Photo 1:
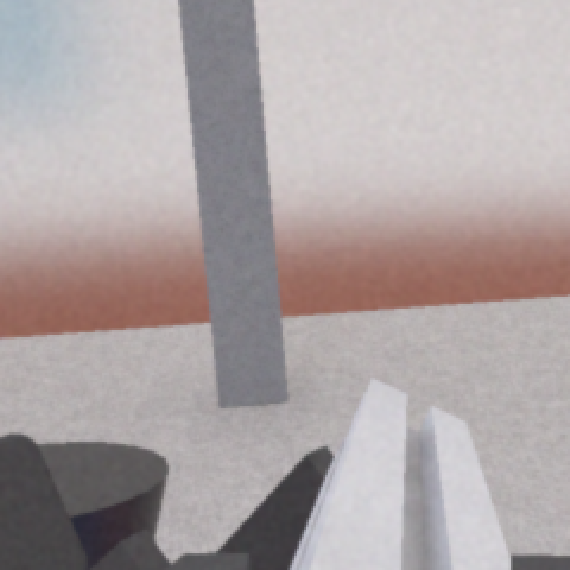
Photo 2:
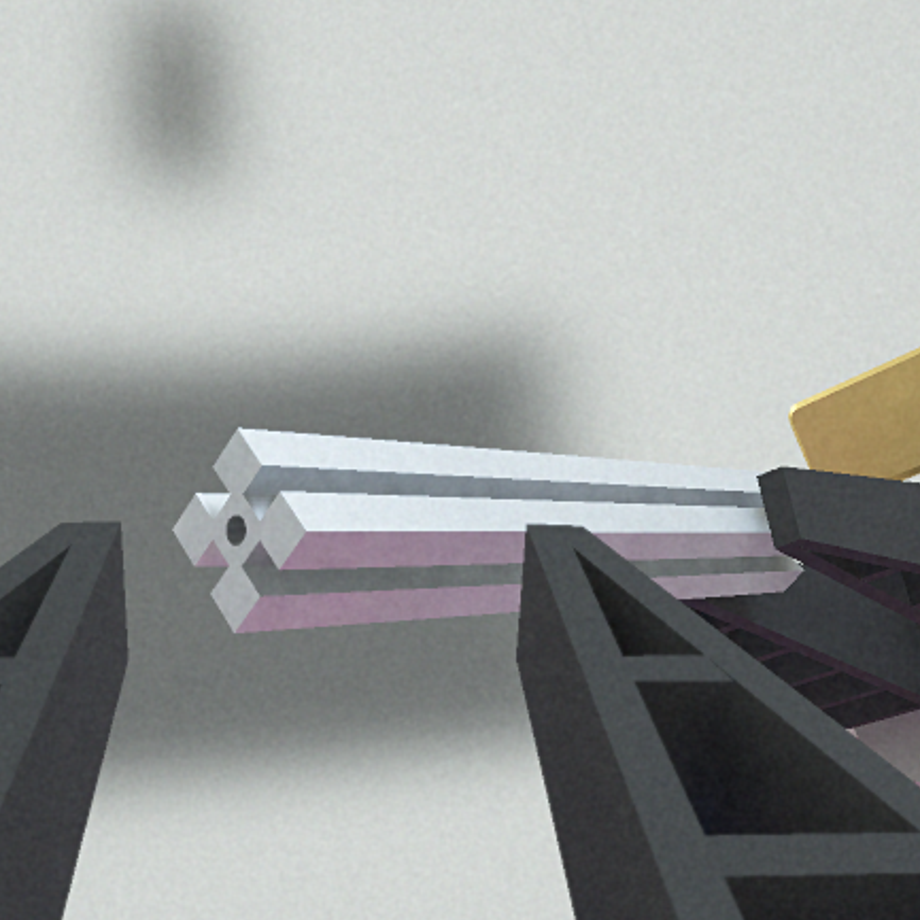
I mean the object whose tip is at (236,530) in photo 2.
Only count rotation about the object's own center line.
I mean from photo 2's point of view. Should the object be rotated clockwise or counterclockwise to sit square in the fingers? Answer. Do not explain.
clockwise

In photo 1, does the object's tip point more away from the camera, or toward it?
away
